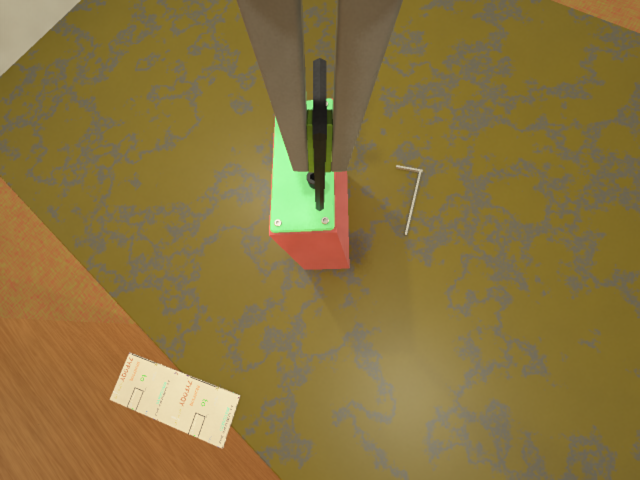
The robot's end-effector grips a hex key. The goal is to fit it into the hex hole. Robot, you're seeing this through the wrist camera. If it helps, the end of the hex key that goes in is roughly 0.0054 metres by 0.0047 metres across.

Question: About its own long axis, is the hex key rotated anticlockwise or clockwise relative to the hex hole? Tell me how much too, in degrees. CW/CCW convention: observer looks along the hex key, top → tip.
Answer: Unclear from this view: probably between 26 deg clockwise and 4 deg anticlockwise. A closer look or another angle would help.
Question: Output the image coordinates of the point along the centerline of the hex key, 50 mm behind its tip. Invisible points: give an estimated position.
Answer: [319, 165]
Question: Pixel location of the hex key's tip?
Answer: [319, 206]
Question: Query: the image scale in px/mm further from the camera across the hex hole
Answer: 1.5
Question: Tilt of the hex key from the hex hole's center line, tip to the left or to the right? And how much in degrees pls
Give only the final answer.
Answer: left, 8 deg
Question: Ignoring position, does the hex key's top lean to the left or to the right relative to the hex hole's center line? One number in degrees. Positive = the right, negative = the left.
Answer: 8
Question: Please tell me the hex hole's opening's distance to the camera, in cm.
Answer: 20.2 cm
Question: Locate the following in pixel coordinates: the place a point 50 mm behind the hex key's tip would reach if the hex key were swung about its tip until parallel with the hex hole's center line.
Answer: [301, 161]
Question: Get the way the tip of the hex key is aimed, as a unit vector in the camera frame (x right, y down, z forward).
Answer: [0.00, 0.25, 0.97]
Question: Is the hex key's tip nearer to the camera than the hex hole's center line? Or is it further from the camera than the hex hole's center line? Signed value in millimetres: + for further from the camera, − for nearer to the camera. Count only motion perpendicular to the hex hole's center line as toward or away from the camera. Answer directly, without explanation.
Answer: -23.7
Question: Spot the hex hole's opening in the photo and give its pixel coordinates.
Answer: [314, 176]
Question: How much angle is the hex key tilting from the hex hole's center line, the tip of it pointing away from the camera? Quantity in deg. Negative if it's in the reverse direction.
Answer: 5
